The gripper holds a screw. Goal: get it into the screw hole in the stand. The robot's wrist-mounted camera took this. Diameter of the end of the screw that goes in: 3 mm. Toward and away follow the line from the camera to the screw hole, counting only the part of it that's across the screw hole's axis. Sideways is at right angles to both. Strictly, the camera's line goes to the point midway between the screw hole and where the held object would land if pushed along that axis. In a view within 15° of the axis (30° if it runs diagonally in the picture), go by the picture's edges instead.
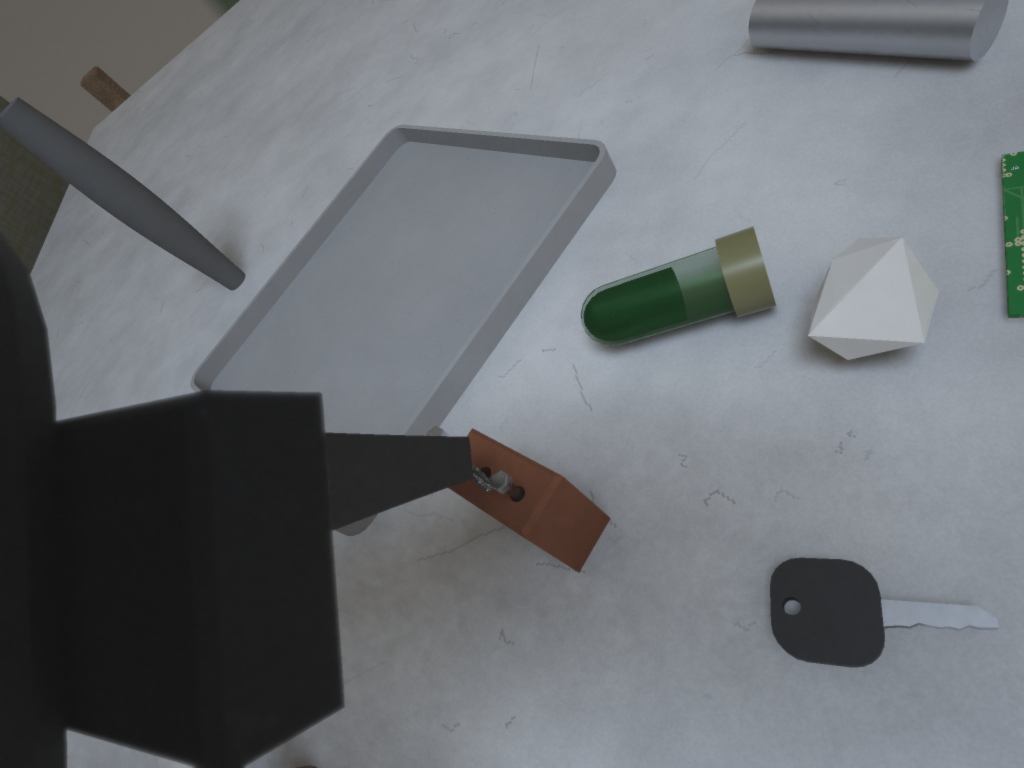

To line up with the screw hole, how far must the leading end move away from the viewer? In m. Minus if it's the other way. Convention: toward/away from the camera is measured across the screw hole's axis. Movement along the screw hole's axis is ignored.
0.0065
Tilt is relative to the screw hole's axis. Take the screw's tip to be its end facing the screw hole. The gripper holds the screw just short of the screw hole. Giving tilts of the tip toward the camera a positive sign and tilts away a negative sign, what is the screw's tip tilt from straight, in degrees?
+3°
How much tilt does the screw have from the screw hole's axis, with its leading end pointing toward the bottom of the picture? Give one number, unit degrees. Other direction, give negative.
5
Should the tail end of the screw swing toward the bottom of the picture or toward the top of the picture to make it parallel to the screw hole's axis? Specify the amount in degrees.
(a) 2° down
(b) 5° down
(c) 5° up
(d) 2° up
b
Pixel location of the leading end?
(489, 486)
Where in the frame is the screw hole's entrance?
(484, 474)
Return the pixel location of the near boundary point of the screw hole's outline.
(489, 477)
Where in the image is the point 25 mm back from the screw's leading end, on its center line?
(435, 437)
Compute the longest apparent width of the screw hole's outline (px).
16 px
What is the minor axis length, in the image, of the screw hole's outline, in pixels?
12 px
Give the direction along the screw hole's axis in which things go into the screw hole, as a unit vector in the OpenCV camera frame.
[0.48, 0.48, 0.73]
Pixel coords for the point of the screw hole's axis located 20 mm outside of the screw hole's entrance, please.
(442, 443)
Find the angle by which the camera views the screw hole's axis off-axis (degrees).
40°
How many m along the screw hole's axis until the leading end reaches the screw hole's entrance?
0.0033 m
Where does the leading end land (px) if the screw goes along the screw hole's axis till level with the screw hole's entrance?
(495, 491)
